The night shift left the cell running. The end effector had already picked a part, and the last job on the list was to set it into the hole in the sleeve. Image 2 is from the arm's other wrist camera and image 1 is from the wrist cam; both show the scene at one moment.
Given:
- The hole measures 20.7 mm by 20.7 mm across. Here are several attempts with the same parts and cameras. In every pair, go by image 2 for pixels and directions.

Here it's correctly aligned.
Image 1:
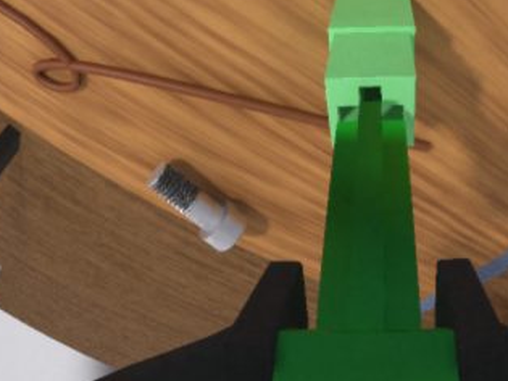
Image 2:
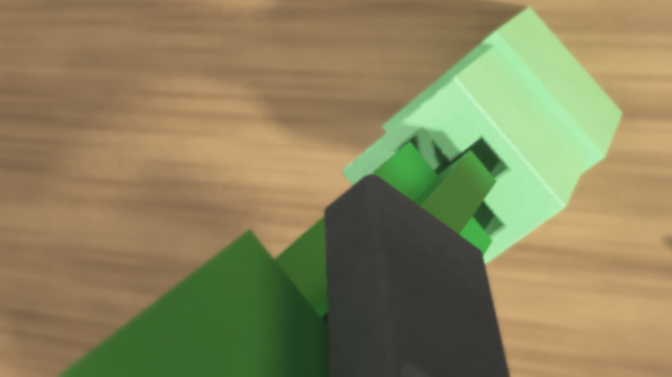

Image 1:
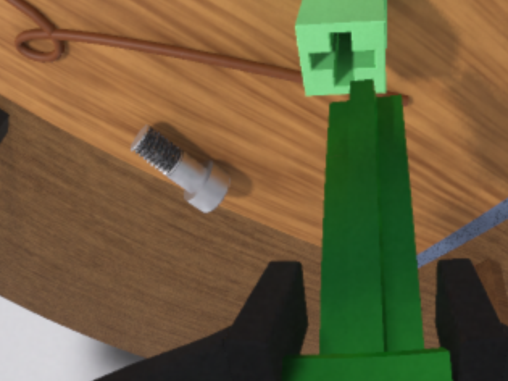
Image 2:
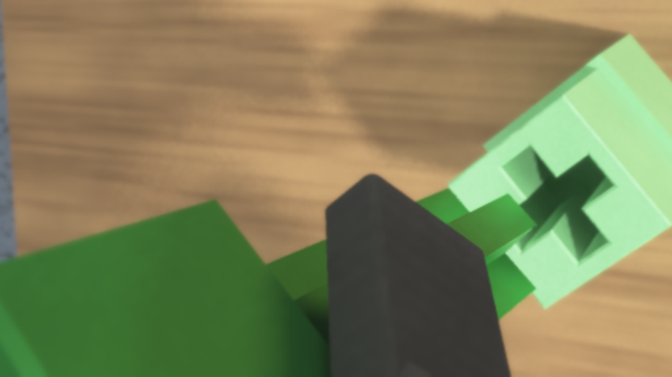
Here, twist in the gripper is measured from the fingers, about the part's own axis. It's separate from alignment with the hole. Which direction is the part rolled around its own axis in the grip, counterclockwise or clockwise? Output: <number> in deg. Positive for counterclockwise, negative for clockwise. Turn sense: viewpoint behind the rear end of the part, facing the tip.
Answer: 6

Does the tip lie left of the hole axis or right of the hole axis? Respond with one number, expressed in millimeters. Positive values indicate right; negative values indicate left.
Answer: -7.2

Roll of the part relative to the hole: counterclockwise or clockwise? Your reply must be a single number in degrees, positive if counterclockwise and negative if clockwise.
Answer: 6

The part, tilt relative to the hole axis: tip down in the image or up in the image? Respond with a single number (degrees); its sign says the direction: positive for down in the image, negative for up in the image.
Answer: 5

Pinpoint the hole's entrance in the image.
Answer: [553, 204]
